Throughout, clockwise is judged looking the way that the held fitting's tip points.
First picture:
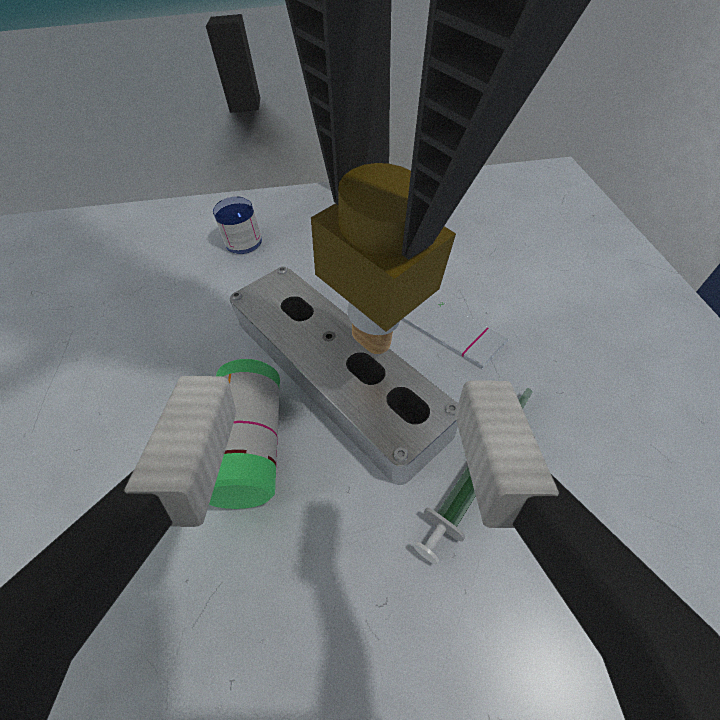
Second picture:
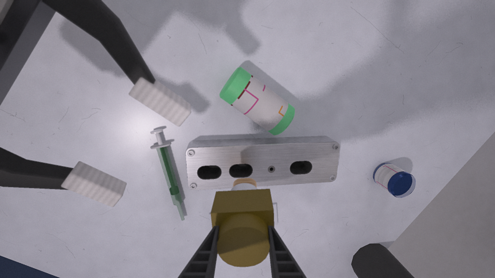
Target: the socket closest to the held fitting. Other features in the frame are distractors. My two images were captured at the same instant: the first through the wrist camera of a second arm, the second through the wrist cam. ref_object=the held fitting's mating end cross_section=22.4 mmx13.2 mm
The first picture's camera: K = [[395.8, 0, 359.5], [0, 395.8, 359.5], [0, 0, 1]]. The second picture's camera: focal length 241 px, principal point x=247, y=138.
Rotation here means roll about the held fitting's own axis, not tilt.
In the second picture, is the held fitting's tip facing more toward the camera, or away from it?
Away
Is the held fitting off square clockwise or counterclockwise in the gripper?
Counterclockwise
